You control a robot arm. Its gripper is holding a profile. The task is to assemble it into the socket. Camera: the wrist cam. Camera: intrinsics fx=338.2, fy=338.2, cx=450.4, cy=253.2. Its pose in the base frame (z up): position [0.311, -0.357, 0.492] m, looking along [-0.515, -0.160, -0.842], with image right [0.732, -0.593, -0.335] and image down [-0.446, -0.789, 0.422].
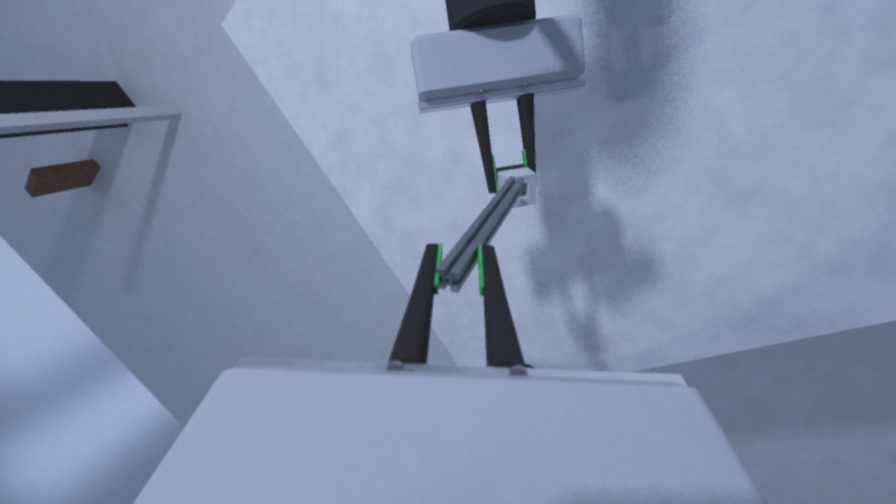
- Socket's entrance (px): (520, 191)
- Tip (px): (516, 183)
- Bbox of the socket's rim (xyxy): [513, 183, 527, 199]
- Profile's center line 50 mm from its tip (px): (497, 211)
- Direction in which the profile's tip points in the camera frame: [0.38, -0.49, 0.78]
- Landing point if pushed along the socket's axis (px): (512, 179)
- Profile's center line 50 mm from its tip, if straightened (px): (541, 207)

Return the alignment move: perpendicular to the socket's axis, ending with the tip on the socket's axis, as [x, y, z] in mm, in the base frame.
[-0.7, -11.3, -3.4]

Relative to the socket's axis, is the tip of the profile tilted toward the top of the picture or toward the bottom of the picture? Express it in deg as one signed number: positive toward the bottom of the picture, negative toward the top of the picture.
-4

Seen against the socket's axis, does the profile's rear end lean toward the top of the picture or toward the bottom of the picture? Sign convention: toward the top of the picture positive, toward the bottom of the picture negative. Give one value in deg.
-4

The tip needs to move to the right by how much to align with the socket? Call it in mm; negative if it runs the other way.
7.4

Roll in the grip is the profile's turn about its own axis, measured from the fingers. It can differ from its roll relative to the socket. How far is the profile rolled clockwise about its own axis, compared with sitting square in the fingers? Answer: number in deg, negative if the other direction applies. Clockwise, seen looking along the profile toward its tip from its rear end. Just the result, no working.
-1

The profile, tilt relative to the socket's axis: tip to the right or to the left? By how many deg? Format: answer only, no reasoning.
Right, 30 degrees

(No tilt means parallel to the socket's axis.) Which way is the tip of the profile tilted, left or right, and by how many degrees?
Right, 30 degrees

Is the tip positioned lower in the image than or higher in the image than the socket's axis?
Higher
